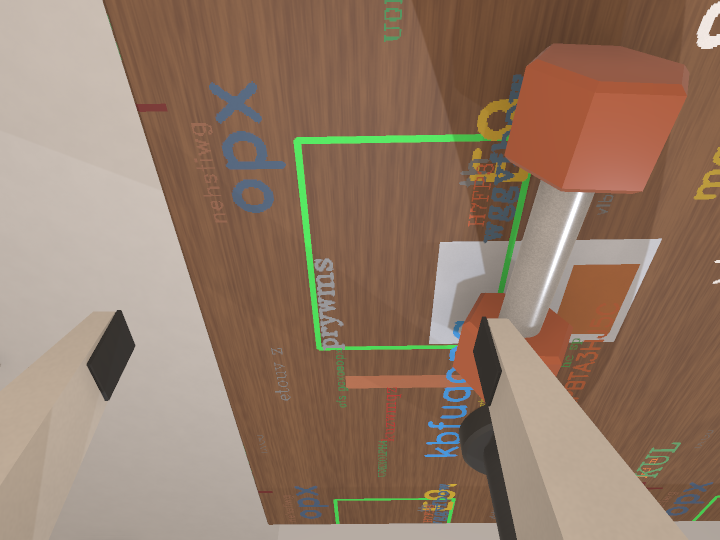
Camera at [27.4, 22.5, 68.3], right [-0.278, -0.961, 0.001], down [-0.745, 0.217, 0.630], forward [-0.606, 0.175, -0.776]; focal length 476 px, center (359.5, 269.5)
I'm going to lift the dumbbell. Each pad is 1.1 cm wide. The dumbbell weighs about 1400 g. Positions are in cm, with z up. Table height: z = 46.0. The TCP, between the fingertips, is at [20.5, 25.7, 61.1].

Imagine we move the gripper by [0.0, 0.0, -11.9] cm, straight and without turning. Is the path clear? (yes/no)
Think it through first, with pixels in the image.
Path of the gripper's tip: [304, 331] to [330, 118]
Height above the table: 15.1 cm to 3.2 cm
Nothing is in the way.
Answer: yes

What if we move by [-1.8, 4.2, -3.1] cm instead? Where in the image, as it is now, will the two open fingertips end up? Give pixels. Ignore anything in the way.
[80, 319] and [327, 323]

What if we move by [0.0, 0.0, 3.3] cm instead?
[53, 475] and [515, 480]

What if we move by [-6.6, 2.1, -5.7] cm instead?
[230, 346] and [418, 349]

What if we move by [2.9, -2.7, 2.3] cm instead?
[114, 269] and [682, 280]

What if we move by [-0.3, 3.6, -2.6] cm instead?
[57, 290] and [330, 296]

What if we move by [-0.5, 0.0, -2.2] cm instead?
[173, 279] and [463, 285]

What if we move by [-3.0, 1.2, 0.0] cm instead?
[156, 416] and [446, 420]

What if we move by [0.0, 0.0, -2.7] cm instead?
[167, 253] and [457, 259]
